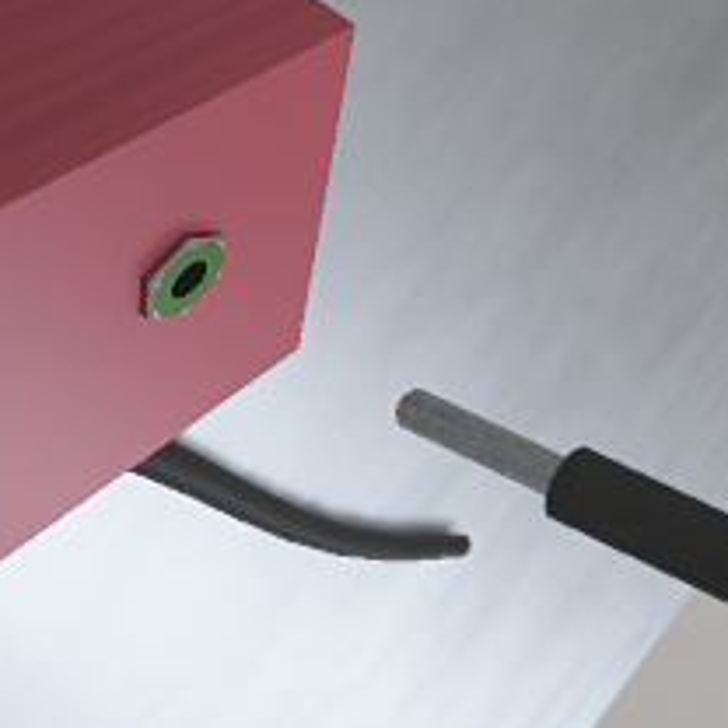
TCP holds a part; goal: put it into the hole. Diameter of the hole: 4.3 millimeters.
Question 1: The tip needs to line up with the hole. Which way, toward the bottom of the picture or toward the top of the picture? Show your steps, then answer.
Tip at (406, 405), hole at (189, 279)
Gap along the axis ≈ 24.6 mm
Pushed straight in, it lands at (194, 257)
Its miss has a component of 21.5 px toward the top of the picture
Scale that way ≈ 10.94 px/mm
Offset = 21.5 / 10.94 = 2.0 mm
Answer: down
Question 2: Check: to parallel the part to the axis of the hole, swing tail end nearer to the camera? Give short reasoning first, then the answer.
If it were straight, the part would be seen about 72° from end-on
It's seen about 60° from end-on
Its tail end leans 72 - 60 = 12° nearer to the camera, so its tip points further from the camera
Answer: no
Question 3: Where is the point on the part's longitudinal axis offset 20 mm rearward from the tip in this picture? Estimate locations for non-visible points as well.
(587, 491)
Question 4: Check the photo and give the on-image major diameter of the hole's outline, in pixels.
47 px
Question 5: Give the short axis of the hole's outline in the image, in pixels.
21 px
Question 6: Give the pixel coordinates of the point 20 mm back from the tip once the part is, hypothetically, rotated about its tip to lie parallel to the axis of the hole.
(580, 527)
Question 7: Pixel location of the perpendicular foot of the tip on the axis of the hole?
(398, 426)
